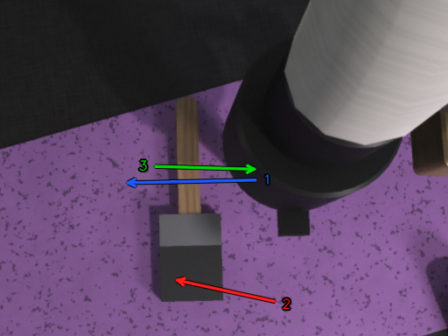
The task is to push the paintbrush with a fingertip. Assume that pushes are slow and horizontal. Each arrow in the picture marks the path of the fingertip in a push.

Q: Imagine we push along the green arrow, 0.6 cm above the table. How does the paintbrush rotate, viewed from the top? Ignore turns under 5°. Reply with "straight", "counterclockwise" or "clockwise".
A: clockwise

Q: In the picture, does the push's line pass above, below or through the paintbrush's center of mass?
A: Above it

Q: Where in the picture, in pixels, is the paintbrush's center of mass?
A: [189, 219]

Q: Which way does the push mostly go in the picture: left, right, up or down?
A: right

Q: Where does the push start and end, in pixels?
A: From [155, 166] to [254, 169]
